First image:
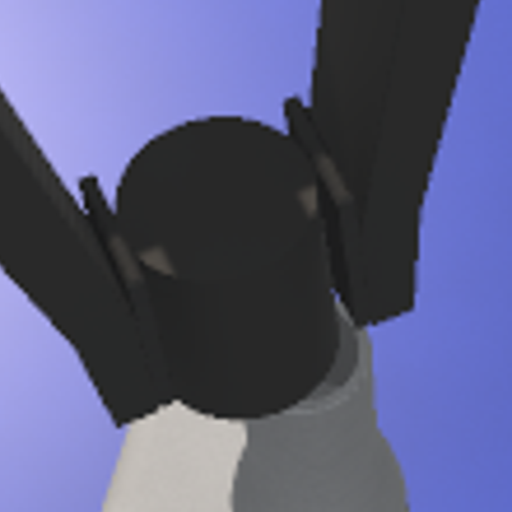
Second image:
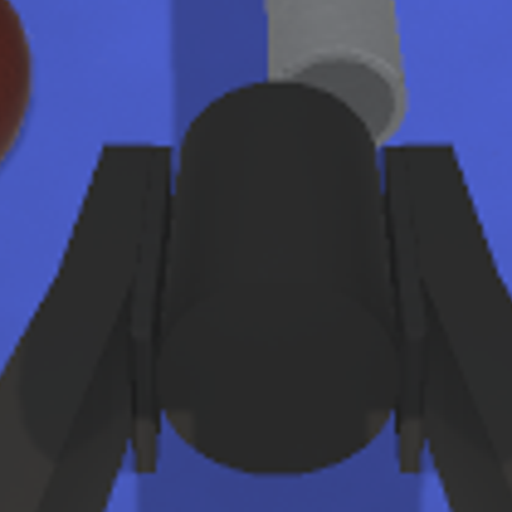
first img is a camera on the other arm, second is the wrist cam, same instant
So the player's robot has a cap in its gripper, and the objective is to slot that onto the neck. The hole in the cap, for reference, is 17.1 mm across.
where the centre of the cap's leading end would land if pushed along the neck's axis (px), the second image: [277, 109]
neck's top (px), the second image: [337, 105]
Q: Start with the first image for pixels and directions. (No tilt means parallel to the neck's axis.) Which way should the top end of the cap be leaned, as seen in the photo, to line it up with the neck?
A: Right
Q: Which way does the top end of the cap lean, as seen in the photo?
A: Left
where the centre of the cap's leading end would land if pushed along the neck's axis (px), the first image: [250, 375]
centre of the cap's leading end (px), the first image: [245, 341]
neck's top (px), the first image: [303, 351]
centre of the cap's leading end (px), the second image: [278, 165]
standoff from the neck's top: 7.9 mm
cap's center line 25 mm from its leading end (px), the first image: [217, 204]
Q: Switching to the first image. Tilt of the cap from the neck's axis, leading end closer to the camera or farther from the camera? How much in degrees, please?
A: closer, 5°
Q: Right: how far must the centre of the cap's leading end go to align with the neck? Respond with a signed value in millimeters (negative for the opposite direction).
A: 6.1
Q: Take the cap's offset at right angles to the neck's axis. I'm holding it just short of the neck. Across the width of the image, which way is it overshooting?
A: To the left.
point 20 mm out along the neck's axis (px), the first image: [293, 259]
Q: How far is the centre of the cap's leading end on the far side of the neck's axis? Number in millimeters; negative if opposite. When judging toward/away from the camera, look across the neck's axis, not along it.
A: -2.2
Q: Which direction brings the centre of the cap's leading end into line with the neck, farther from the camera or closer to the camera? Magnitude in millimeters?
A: farther, 2.2 mm
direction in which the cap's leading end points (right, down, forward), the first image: [0.08, 0.54, 0.84]
